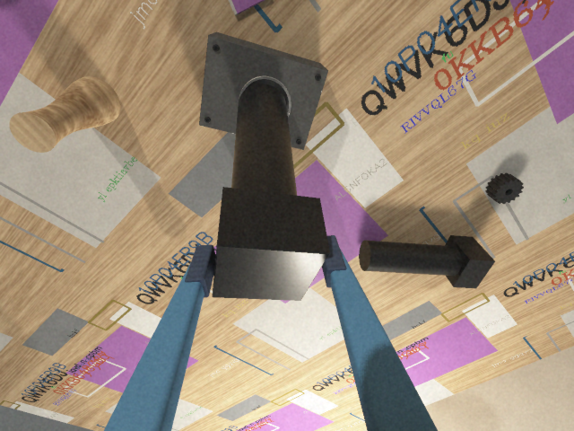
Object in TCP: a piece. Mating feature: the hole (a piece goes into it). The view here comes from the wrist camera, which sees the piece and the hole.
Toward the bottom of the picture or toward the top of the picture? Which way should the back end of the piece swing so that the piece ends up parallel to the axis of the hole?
up

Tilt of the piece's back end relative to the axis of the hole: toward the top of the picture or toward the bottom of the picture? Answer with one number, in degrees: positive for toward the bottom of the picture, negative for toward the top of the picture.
+16
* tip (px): x=262, y=107
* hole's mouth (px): x=265, y=105
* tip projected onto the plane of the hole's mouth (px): x=262, y=105
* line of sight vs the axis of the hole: 14°
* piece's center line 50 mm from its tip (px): x=263, y=155
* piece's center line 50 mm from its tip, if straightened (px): x=261, y=132
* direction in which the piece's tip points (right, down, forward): [-0.06, -0.76, 0.64]
